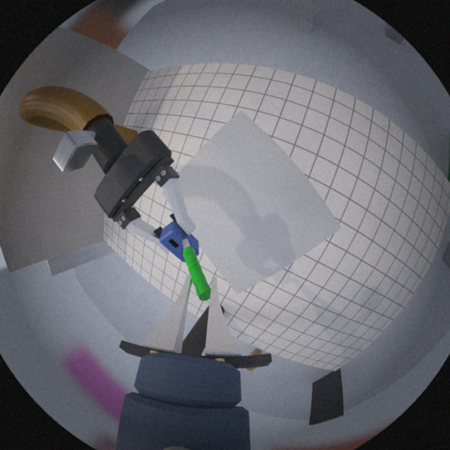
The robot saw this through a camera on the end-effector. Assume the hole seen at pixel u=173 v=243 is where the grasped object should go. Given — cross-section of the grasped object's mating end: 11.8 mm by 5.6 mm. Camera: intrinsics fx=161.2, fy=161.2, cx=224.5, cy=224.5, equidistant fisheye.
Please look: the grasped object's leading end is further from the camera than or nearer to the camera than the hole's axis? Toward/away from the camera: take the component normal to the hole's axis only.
nearer
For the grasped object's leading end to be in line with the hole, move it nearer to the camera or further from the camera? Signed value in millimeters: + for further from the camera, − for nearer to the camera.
+4.2
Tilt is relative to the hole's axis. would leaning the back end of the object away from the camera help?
no
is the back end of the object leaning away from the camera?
yes
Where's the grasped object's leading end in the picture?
(185, 243)
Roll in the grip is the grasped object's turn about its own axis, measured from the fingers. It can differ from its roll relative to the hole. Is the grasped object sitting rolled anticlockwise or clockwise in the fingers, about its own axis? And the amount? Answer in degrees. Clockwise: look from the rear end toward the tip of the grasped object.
clockwise, 2°
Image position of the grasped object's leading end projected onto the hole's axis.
(173, 244)
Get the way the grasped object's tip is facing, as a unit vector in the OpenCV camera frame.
[-0.40, -0.57, 0.71]
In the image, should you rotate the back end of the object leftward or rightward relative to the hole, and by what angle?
Leftward, 16°
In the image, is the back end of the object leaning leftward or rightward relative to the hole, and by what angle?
Rightward, 16°
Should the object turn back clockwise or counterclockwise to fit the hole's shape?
counterclockwise
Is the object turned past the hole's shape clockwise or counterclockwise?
clockwise
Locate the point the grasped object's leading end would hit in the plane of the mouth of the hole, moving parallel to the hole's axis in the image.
(185, 241)
